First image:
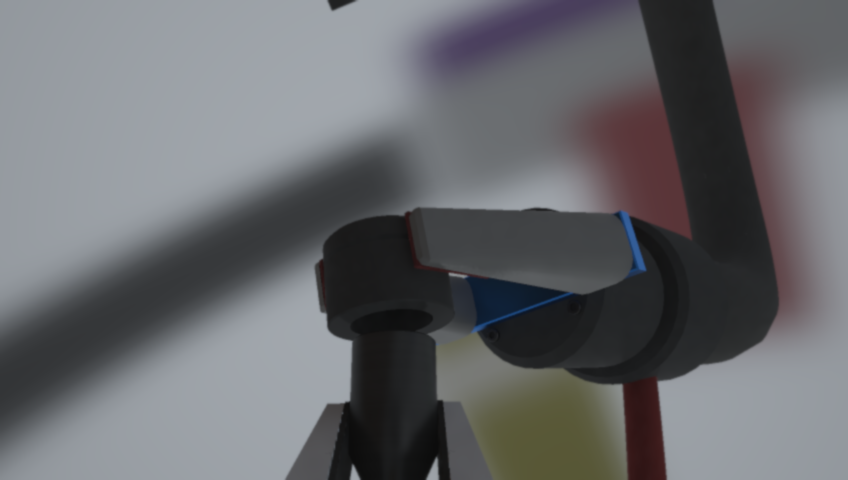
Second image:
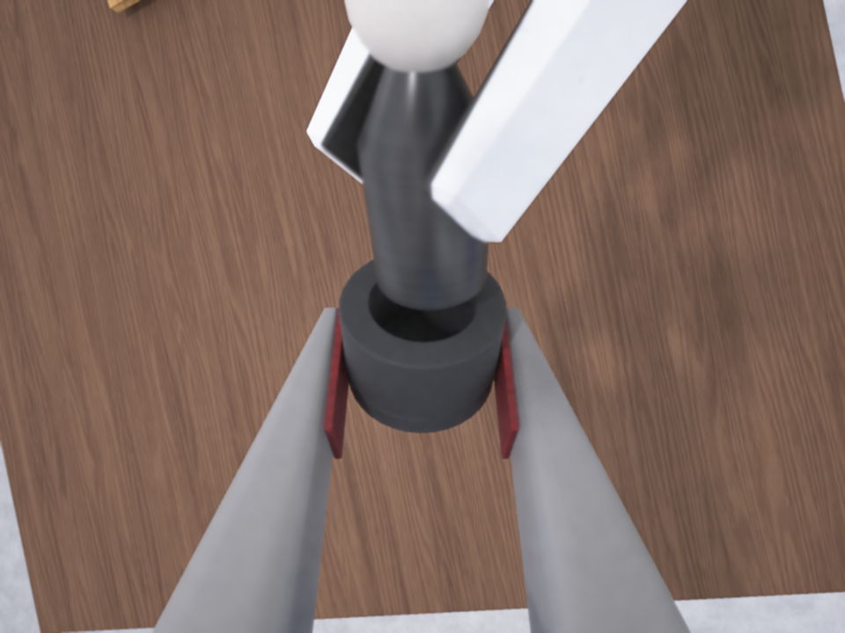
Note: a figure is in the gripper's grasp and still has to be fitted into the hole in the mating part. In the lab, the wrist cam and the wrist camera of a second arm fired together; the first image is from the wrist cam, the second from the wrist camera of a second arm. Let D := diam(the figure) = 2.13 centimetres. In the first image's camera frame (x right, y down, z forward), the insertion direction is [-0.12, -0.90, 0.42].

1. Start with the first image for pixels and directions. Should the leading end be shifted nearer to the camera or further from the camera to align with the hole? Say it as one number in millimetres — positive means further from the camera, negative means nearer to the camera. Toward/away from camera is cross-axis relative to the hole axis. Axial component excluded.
+2.2
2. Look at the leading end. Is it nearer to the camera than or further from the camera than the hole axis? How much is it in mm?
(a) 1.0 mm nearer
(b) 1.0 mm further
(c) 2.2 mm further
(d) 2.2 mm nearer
d
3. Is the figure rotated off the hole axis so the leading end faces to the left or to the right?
right
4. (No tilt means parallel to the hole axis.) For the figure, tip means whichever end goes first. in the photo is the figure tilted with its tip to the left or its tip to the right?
right
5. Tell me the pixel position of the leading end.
(394, 341)
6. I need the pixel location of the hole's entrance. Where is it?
(391, 323)
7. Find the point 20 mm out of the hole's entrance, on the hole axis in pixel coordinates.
(399, 400)
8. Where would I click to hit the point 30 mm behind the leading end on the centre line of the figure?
(393, 465)
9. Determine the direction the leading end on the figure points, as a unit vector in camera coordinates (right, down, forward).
[-0.02, -0.90, 0.43]
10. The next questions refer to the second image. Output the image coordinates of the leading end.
(431, 275)
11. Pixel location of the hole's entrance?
(422, 300)
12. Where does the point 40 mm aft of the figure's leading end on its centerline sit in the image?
(420, 51)
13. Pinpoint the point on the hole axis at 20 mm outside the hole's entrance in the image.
(425, 218)
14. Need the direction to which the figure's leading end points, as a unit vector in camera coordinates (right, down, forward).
[0.05, 0.74, 0.68]
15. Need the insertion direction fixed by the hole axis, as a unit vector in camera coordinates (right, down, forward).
[-0.02, 0.68, 0.73]
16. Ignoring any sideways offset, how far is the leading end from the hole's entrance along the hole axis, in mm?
5.6 mm
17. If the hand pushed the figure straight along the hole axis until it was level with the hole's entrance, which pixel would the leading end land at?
(430, 295)
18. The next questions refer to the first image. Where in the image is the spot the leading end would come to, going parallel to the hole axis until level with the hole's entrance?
(391, 320)
